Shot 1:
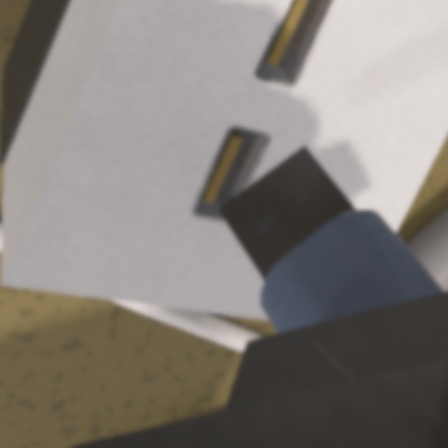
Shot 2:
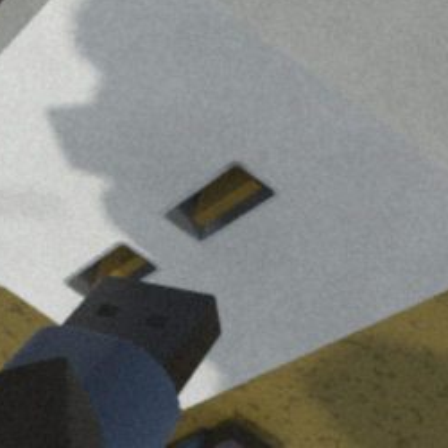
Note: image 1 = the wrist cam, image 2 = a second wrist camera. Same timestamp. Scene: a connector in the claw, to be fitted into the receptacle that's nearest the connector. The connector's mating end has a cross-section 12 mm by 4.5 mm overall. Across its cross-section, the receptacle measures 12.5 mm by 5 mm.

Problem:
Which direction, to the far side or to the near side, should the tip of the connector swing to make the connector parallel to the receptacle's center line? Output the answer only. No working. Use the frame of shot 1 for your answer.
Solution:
far side

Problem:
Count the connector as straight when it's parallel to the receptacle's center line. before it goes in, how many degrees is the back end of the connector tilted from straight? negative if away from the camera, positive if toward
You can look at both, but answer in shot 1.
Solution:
-16°

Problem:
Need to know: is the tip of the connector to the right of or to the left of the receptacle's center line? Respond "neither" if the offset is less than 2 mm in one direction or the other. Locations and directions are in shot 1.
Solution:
right

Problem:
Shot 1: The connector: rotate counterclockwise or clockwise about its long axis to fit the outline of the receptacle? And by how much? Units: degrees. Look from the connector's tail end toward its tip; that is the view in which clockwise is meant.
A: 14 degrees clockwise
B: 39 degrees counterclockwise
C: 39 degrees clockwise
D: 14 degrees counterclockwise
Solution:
B

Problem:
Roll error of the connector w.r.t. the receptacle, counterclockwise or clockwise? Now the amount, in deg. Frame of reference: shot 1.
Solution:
clockwise, 39 degrees

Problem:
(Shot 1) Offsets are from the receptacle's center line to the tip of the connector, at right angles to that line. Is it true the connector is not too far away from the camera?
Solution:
Yes

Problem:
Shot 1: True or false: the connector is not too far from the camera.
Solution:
True

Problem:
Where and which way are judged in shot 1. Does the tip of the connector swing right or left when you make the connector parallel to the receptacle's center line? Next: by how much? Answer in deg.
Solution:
right, 10 degrees

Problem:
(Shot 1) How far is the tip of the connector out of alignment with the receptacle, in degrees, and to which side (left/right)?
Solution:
10 degrees, left
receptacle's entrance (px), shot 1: (230, 175)
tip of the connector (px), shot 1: (267, 185)
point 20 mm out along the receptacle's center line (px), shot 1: (269, 277)
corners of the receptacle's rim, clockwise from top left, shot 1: (232, 128), (268, 137), (229, 220), (192, 213)
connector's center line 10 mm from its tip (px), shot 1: (311, 245)
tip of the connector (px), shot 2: (162, 302)
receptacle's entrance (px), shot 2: (217, 204)
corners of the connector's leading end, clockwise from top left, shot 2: (105, 272), (216, 293), (223, 333), (113, 310)
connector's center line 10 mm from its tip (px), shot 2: (114, 363)
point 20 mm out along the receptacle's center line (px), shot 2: (169, 372)
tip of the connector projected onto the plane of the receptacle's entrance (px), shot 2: (186, 224)
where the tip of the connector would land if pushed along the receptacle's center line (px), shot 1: (247, 139)
